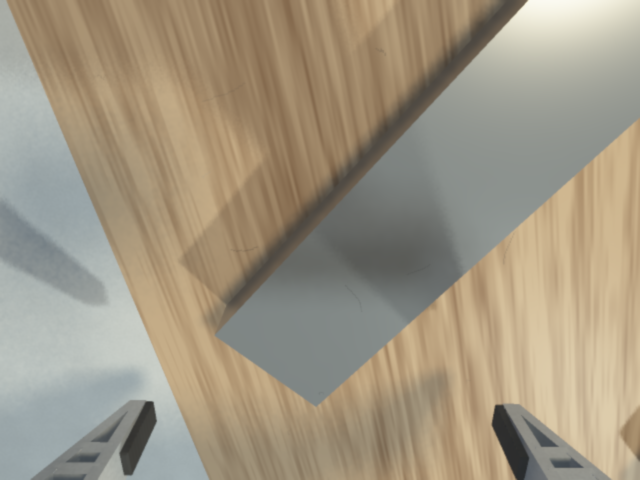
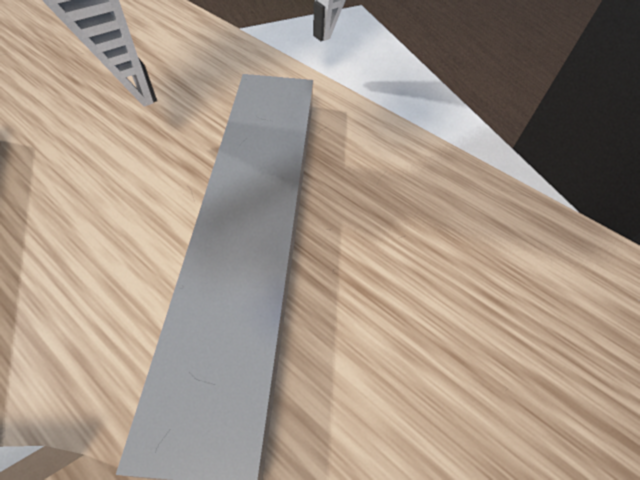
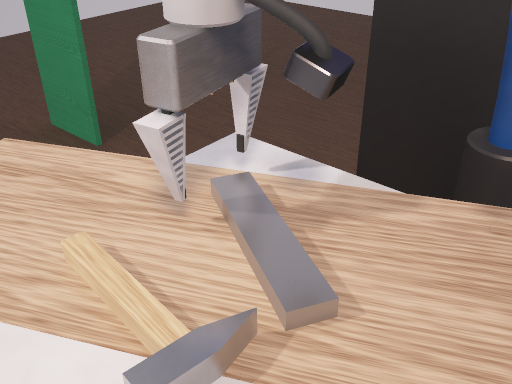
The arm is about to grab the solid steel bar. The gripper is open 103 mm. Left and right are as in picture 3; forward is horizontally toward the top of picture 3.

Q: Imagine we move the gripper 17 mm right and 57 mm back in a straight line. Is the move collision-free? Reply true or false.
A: true
